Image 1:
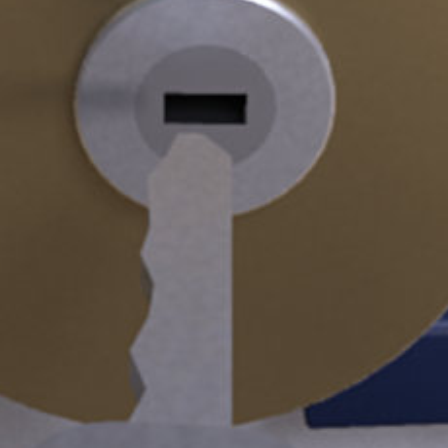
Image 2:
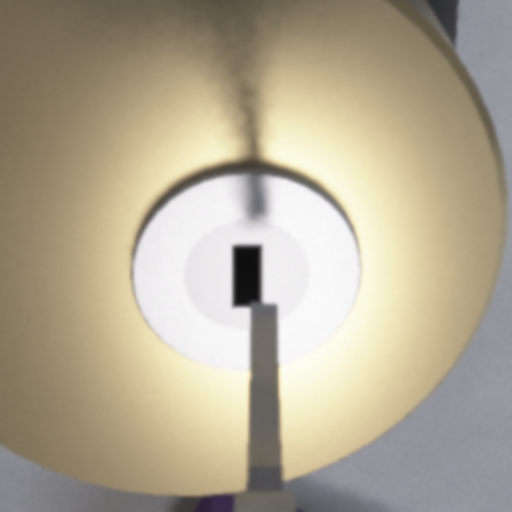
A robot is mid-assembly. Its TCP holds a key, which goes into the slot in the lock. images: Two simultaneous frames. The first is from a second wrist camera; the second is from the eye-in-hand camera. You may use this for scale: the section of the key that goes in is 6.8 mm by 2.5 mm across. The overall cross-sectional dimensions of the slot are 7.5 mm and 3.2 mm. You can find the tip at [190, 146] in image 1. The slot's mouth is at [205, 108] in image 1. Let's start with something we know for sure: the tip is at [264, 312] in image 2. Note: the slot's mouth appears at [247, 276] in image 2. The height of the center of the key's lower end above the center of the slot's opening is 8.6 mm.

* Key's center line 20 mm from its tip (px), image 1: [179, 321]
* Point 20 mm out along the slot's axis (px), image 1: [214, 249]
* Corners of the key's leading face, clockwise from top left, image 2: [250, 302], [277, 302], [277, 322], [250, 322]
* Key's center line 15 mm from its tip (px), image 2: [264, 417]
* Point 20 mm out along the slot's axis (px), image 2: [251, 412]
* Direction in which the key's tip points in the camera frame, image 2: [-0.02, -0.27, 0.96]
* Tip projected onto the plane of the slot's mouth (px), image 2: [261, 261]
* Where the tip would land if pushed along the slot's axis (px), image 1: [187, 94]

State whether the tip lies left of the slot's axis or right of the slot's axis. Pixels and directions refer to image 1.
Left

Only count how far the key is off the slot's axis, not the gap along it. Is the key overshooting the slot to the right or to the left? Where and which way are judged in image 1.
left

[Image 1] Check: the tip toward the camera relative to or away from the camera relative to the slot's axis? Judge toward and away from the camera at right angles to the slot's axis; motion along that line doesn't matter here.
Toward

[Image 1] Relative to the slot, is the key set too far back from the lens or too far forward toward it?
Too far forward toward the lens, 1.5 mm.

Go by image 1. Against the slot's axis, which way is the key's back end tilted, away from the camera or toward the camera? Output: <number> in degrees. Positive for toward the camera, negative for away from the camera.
-1

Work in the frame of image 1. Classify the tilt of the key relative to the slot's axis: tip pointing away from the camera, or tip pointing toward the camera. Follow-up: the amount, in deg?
1° toward

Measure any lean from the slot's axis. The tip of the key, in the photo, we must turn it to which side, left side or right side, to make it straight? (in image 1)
left
